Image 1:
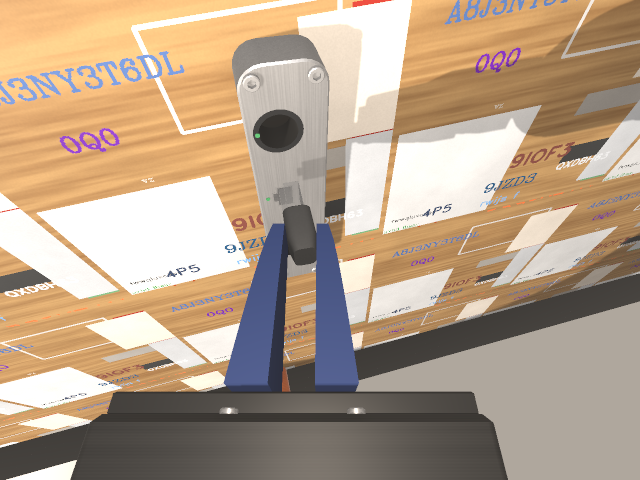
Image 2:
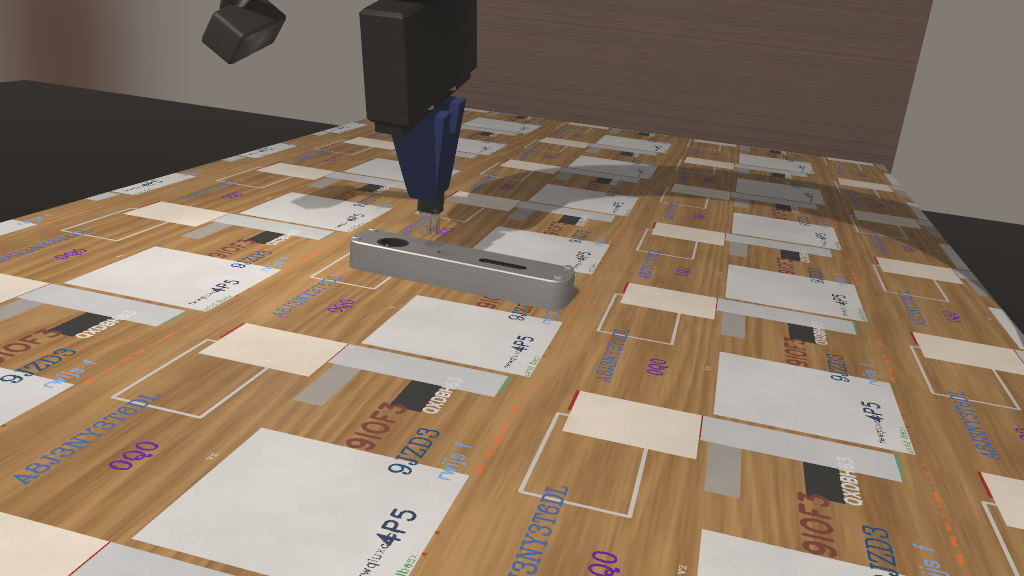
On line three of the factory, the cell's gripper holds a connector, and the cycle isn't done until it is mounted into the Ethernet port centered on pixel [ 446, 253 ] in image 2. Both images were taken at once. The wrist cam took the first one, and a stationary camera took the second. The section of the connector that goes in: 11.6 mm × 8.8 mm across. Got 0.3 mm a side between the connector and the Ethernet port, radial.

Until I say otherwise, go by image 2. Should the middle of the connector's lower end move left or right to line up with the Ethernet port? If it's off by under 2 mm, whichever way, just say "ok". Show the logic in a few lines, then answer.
Tip at (429, 233), Ethernet port at (446, 253)
Gap along the axis ≈ 10.1 mm
Pushed straight in, it lands at (428, 248)
Its miss has a component of 19.0 px left
Scale that way ≈ 1.57 px/mm
Offset = 19.0 / 1.57 = 12.1 mm
Answer: right
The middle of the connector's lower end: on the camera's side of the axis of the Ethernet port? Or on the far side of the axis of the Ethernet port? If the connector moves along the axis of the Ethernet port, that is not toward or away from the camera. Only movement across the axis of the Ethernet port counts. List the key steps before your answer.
Image 2: tip at (429, 233), Ethernet port at (446, 253)
Image 1: tip at (291, 190), Ethernet port at (285, 195)
Let g be the gap along the axis, d the offset away from image 2's camera, and s the offset to the right in image 2
s ≈ -12.1 mm
In image 2 it looks 11.7 mm out along the axis: 0.95 g + 0.3 d = 11.7
In image 1 it looks 3.1 mm across the axis (right is positive): 0.96 d + 0.28 s = 3.1
Solving: g = 10.2 mm, d = 6.8 mm
Answer: far side
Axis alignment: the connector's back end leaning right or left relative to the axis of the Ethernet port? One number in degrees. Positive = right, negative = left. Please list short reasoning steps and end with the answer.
Tip at (429, 233)
20 mm back along its center line: (430, 203)
If it were straight, that would be at (431, 202)
The difference has a component of 0.6 px left
At about 1.59 px/mm, that's 0.6 / 1.59 = 0.4 mm
Its back end leans asin(0.4 / 20) = 1° that way, so its tip points right
Answer: -1
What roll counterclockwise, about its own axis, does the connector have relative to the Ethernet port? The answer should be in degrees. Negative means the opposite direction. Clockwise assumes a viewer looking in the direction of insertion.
1
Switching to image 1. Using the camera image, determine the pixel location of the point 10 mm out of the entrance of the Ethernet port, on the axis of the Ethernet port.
(289, 211)
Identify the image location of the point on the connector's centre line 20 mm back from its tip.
(298, 226)
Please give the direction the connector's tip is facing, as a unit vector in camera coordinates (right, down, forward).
[-0.20, -0.80, 0.56]
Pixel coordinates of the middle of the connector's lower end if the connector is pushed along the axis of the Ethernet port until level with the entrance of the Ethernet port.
(287, 174)
